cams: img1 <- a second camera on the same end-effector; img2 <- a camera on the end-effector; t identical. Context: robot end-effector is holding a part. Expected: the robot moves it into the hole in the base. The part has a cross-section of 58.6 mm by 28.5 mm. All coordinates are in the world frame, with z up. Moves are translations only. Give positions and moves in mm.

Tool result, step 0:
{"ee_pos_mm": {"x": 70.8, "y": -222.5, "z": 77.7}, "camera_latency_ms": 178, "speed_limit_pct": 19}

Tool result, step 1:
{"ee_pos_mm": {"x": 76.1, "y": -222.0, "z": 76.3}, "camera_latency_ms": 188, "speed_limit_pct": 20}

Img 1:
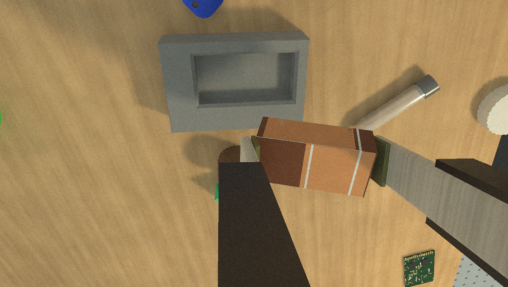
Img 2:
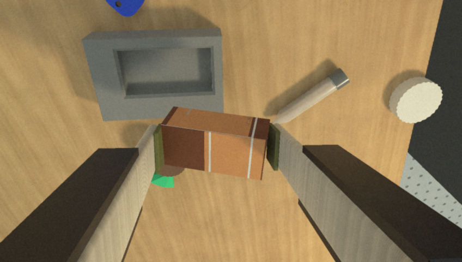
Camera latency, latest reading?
188 ms

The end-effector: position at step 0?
{"x": 70.8, "y": -222.5, "z": 77.7}

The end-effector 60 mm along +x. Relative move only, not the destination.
{"x": 60.0, "y": 0.0, "z": 0.0}
